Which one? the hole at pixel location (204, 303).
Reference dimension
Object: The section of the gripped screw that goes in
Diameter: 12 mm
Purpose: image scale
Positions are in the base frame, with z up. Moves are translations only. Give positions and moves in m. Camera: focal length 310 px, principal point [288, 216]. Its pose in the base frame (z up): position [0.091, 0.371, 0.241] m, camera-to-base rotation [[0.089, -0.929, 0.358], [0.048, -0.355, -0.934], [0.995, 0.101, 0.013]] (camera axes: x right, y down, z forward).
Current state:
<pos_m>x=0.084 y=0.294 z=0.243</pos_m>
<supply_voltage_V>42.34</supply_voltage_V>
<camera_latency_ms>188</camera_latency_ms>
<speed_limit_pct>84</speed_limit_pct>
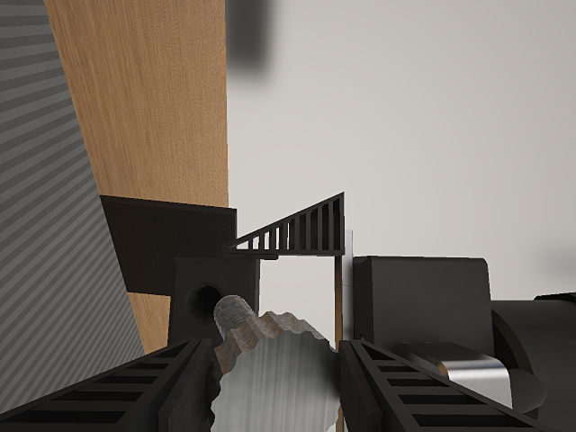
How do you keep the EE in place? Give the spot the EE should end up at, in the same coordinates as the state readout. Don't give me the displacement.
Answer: x=0.084 y=0.294 z=0.243
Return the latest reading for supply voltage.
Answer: 42.34 V
